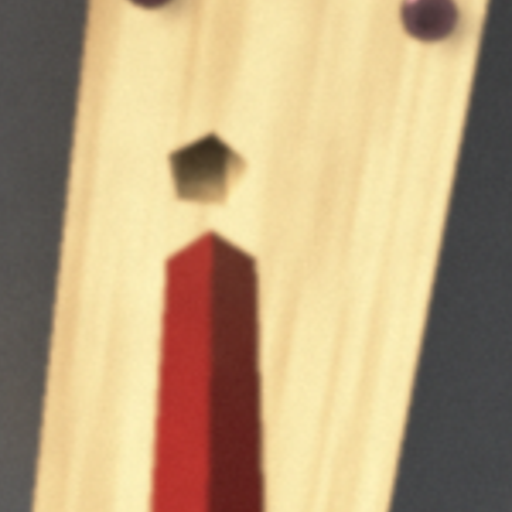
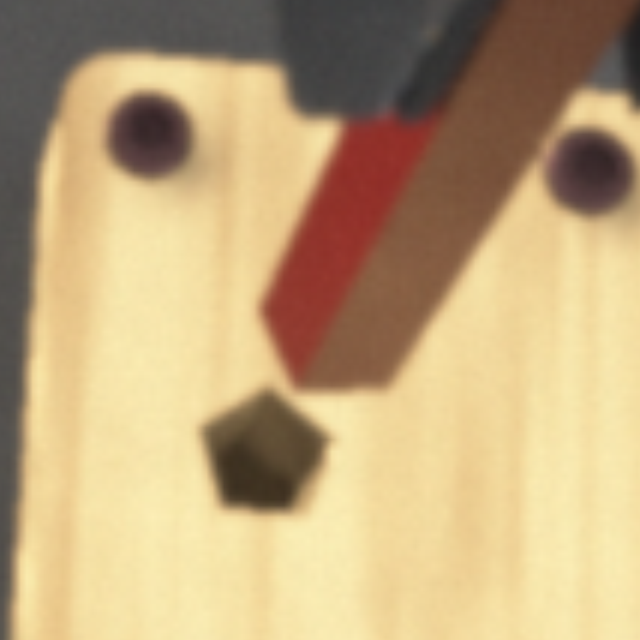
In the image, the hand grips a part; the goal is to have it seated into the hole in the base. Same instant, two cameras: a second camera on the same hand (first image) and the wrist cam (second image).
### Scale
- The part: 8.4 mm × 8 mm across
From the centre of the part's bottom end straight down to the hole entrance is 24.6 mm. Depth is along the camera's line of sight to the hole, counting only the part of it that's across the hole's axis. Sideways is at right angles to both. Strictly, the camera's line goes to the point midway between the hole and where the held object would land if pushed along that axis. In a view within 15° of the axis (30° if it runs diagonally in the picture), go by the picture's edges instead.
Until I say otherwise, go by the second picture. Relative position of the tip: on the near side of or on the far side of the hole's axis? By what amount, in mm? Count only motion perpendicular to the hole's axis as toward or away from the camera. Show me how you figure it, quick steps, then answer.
The second picture: tip at (334, 330), hole at (266, 455)
The first picture: tip at (211, 272), hole at (207, 171)
Let g be the gap along the axis, d the offset away from the second picture's camera, and s the offset to the right in the second picture
s ≈ -0.4 mm
In the second picture it looks 7.8 mm out along the axis: 0.28 g + 0.96 d = 7.8
In the first picture it looks 9.1 mm out along the axis: 0.41 g - 0.74 d + 0.54 s = 9.1
Solving: g = 24.5 mm, d = 1.0 mm
Answer: Far side, 1.0 mm

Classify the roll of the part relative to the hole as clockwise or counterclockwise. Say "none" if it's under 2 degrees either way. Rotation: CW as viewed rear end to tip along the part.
Counterclockwise

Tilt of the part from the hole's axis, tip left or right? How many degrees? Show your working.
Tip at (334, 330)
30 mm back along its center line: (431, 152)
If it were straight, that would be at (442, 154)
The difference has a component of 10.3 px left
At about 21.86 px/mm, that's 10.3 / 21.86 = 0.5 mm
Its rear end leans asin(0.5 / 30) = 1° that way, so its tip points right
Answer: Right, 1 degree
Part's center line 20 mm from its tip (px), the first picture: (209, 383)
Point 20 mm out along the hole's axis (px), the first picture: (208, 259)
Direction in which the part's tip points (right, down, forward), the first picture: [0.01, -0.39, 0.92]
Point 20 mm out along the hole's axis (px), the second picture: (319, 370)
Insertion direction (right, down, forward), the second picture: [0.00, 0.32, 0.95]
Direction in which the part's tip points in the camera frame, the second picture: [0.02, 0.32, 0.95]
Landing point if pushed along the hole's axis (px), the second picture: (268, 438)
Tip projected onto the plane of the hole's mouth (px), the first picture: (209, 162)
